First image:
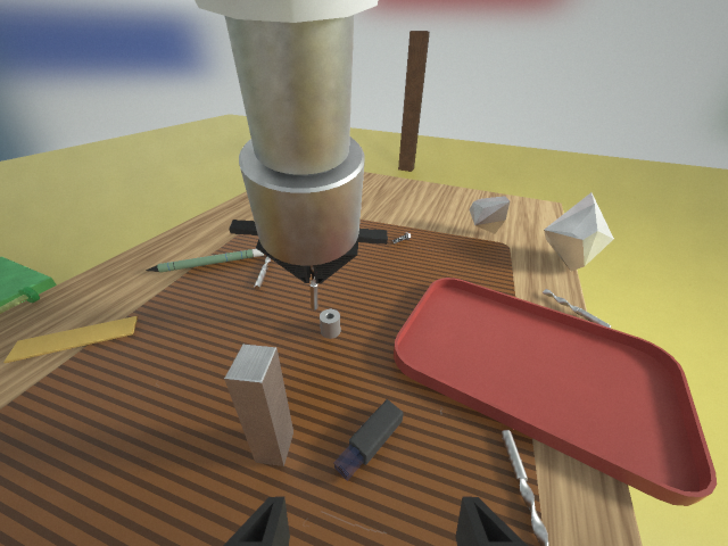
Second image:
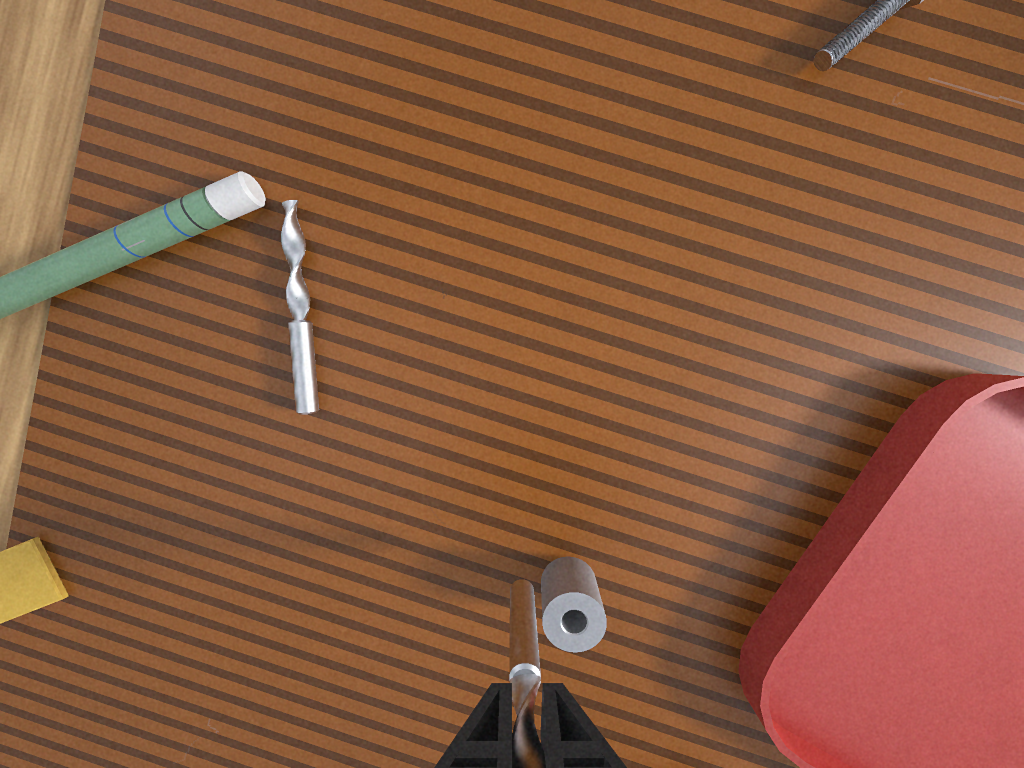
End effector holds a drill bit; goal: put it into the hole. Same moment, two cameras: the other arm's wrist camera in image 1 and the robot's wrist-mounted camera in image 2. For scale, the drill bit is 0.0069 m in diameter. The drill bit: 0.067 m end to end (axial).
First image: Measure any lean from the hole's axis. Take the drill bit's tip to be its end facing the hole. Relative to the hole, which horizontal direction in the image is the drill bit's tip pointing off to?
Left
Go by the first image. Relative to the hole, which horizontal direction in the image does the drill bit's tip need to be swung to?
Right
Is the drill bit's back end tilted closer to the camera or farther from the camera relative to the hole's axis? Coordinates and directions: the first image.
Closer
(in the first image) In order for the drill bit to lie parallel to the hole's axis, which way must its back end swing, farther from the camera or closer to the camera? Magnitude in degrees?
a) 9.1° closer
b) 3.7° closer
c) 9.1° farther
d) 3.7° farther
d
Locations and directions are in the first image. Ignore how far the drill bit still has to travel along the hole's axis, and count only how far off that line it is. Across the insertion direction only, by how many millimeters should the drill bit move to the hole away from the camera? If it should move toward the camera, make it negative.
-12.6 mm
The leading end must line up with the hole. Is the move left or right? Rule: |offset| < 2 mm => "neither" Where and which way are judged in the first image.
Right
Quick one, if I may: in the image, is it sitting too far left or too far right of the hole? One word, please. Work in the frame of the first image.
left
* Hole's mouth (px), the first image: (329, 316)
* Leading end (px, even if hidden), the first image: (314, 307)
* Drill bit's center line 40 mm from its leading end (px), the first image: (313, 275)
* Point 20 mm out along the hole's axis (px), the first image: (328, 299)
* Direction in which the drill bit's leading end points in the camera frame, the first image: [-0.07, 0.79, 0.61]
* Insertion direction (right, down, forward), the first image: [-0.02, 0.83, 0.56]
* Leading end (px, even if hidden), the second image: (521, 588)
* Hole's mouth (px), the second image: (574, 622)
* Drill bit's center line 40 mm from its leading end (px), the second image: (526, 725)
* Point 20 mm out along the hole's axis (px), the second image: (582, 679)
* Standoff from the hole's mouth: 0.4 mm
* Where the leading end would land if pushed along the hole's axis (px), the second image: (521, 587)
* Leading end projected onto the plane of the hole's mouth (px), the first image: (314, 308)
